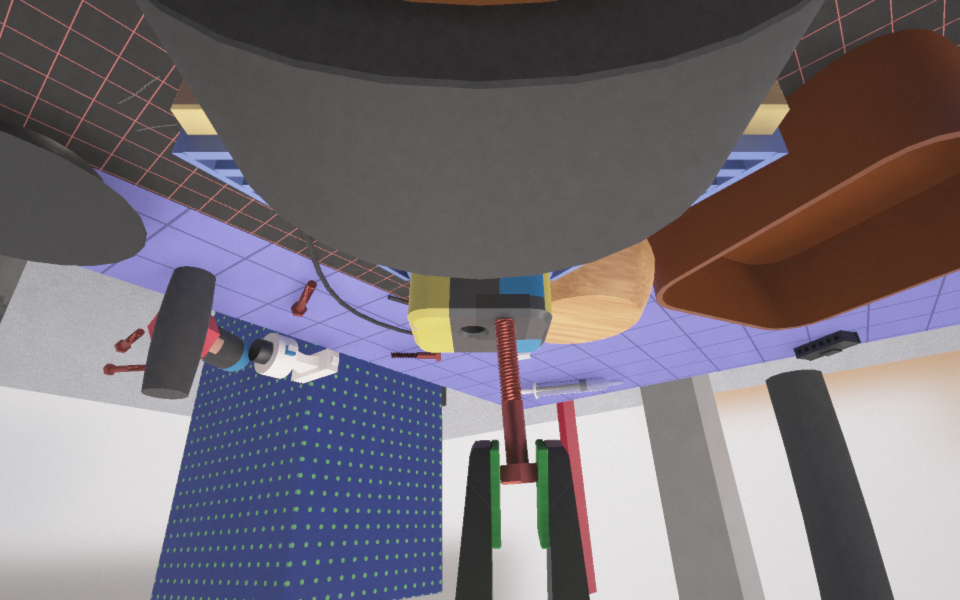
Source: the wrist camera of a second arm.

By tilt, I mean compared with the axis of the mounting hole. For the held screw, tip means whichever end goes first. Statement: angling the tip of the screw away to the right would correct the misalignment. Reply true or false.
true
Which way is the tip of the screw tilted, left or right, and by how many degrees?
Left, 4 degrees
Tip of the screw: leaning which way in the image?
Left
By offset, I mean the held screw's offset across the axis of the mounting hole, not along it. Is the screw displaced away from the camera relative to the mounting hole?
No
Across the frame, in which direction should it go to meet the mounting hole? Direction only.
left
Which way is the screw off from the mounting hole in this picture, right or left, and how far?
Right, 7.6 mm
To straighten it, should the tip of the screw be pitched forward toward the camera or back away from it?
The tip should be pitched back away from the camera.
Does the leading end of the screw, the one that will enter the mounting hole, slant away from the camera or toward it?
toward
